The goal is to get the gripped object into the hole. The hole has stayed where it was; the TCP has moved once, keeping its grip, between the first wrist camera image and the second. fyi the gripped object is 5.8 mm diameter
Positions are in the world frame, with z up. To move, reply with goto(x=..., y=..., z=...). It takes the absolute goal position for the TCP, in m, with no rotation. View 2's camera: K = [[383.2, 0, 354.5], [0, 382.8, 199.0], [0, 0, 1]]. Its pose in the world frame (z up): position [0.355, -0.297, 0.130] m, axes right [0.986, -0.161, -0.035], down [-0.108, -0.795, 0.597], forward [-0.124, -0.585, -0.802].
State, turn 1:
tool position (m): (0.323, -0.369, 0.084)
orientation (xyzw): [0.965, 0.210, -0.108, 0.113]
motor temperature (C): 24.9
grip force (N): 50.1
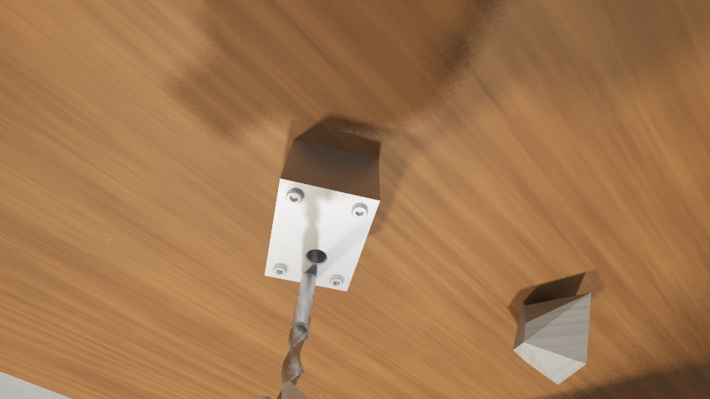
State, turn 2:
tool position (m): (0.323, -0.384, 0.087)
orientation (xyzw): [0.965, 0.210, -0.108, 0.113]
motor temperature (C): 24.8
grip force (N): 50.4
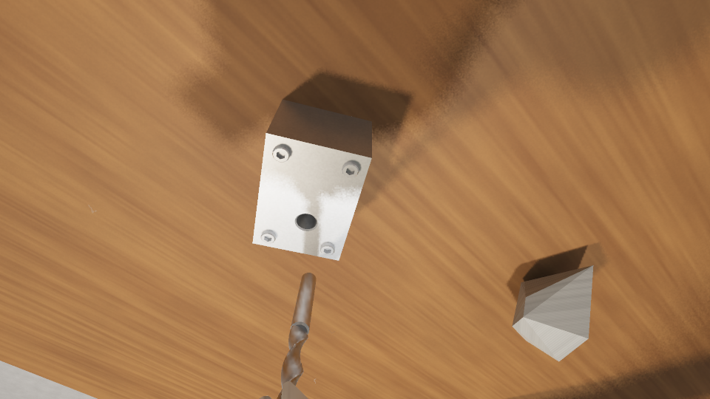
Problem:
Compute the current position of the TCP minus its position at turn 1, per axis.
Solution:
(0.000, -0.015, 0.003)
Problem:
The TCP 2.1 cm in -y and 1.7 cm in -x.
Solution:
goto(x=0.306, y=-0.405, z=0.087)
